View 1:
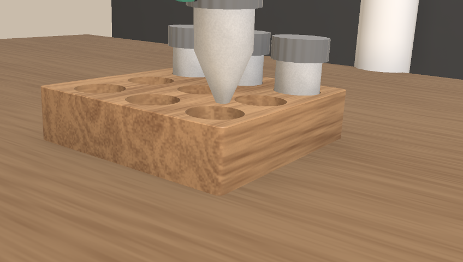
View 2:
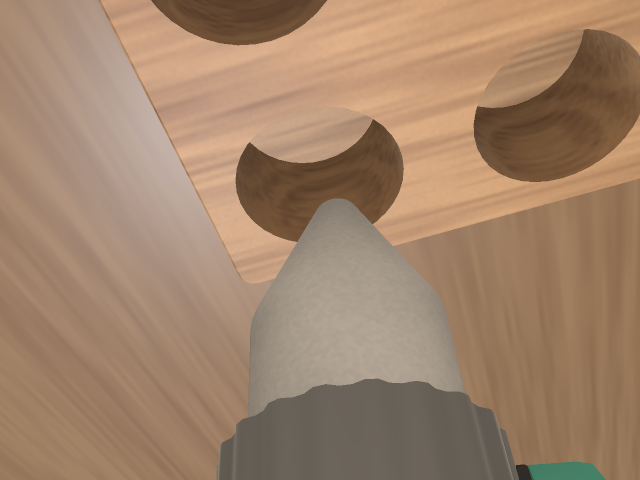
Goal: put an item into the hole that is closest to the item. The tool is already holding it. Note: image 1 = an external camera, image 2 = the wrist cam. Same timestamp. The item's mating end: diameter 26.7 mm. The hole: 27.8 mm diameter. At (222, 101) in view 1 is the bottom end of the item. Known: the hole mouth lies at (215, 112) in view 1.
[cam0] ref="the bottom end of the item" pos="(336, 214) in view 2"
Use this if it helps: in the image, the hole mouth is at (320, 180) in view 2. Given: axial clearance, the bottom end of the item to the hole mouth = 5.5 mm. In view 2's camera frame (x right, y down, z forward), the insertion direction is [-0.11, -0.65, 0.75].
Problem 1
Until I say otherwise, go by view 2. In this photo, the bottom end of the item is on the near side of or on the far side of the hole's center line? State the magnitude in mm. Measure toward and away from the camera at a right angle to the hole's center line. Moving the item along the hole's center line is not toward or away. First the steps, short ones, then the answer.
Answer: View 2: tip at (336, 214), hole at (320, 180)
View 1: tip at (222, 101), hole at (215, 112)
Let g be the gap along the axis, d the offset away from view 2's camera, and s the offset to the right in view 2
s ≈ 1.6 mm
In view 2 it looks 5.8 mm out along the axis: 0.61 g + 0.8 d - 0.01 s = 5.8
In view 1 it looks 5.1 mm out along the axis: 0.97 g - 0.16 d + 0.17 s = 5.1
Solving: g = 5.5 mm, d = 3.1 mm
So: 3.1 mm to the far side
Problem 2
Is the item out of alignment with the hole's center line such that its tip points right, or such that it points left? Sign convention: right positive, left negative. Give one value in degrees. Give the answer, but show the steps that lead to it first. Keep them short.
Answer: Tip at (336, 214)
30 mm back along its center line: (352, 367)
If it were straight, that would be at (366, 361)
The difference has a component of 14.5 px left
At about 7.74 px/mm, that's 14.5 / 7.74 = 1.9 mm
Its rear end leans asin(1.9 / 30) = 4° that way, so its tip points right
So: 4
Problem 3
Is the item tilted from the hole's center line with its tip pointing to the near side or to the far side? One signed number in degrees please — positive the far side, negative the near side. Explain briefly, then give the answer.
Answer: If it were straight, the item would be seen about 40° from end-on
It's seen about 42° from end-on
Its rear end leans 42 - 40 = 2° to the far side, so its tip points to the near side
So: -2
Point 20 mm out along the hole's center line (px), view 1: (216, 69)
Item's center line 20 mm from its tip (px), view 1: (223, 58)
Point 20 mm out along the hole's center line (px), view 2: (335, 264)
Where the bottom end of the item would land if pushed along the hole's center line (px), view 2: (332, 193)
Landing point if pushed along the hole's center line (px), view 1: (222, 113)
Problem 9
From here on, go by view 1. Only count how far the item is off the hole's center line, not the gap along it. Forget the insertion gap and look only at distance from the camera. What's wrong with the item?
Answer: Too close to the camera.
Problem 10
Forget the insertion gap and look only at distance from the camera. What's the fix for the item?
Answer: Move it away from the camera.
